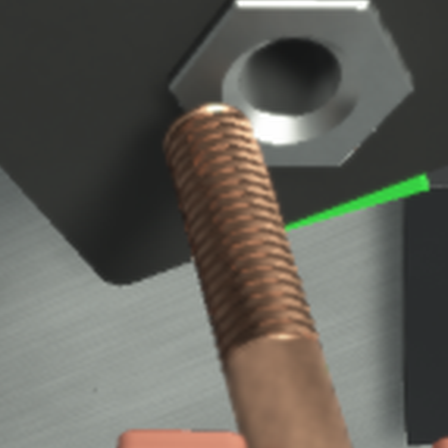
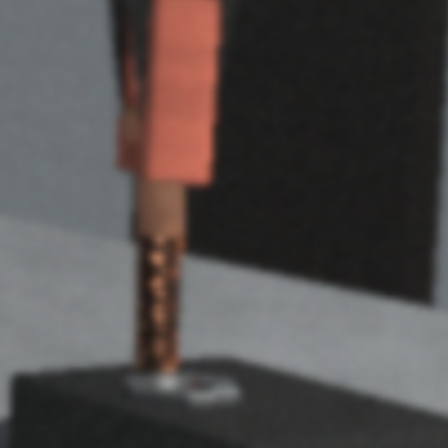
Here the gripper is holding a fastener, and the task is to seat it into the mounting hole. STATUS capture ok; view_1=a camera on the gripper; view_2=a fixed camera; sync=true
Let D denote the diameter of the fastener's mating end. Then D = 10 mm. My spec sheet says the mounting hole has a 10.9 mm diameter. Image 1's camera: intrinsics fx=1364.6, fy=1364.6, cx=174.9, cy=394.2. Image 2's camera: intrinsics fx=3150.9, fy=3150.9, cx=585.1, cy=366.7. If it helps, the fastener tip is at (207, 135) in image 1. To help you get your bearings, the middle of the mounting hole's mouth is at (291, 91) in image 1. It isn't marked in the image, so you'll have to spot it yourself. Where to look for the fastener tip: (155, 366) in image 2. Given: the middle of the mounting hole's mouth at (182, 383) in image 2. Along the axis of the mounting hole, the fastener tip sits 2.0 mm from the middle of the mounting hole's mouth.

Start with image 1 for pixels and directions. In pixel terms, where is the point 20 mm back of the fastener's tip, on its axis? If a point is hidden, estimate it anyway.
(249, 281)

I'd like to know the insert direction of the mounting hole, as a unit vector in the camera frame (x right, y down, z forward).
[-0.03, -0.81, 0.59]

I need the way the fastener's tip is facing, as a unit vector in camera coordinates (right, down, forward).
[-0.19, -0.82, 0.54]

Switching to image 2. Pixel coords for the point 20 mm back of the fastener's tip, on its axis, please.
(158, 276)

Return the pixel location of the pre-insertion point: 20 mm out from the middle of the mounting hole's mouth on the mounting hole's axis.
(186, 289)

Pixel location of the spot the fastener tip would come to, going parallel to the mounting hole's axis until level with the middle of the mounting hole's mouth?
(155, 375)

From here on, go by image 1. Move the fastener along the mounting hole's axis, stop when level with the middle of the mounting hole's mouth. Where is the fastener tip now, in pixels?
(206, 122)

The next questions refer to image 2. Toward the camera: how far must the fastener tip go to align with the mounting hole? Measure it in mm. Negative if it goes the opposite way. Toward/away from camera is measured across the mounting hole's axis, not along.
8

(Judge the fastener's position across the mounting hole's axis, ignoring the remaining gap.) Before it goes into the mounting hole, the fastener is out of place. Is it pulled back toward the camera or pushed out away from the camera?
Pushed out

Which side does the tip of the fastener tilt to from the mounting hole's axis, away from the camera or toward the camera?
Away

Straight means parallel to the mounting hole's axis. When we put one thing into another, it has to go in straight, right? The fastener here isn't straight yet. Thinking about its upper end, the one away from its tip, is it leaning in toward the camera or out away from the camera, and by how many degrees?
In toward the camera, 10 degrees.
